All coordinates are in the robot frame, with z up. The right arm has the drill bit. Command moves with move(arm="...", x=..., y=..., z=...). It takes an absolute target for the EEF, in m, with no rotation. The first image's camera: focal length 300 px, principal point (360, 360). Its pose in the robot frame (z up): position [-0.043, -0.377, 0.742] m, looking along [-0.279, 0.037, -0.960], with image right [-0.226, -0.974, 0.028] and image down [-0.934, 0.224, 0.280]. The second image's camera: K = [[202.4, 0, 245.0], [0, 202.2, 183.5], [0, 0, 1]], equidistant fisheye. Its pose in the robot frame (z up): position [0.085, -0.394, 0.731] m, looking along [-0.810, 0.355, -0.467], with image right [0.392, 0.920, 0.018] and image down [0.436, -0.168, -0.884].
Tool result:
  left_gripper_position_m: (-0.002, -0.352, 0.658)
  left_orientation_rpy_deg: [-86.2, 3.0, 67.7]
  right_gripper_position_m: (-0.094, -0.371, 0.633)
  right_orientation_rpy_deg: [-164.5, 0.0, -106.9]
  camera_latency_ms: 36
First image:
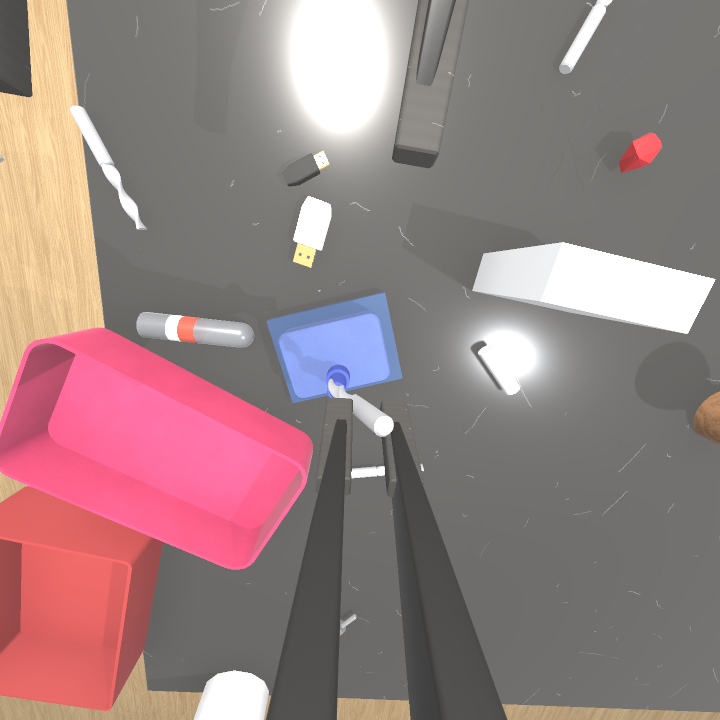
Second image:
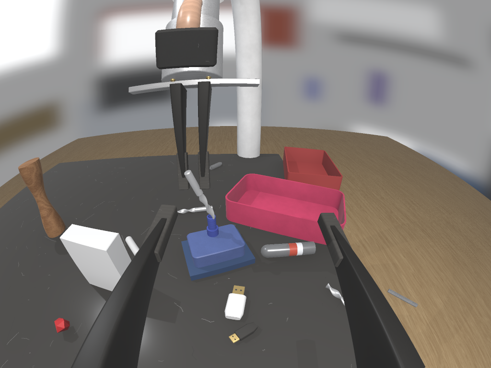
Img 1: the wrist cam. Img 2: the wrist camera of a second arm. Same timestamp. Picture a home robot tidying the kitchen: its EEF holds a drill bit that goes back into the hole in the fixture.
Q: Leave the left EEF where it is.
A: move(arm="left", x=-0.002, y=-0.352, z=0.658)
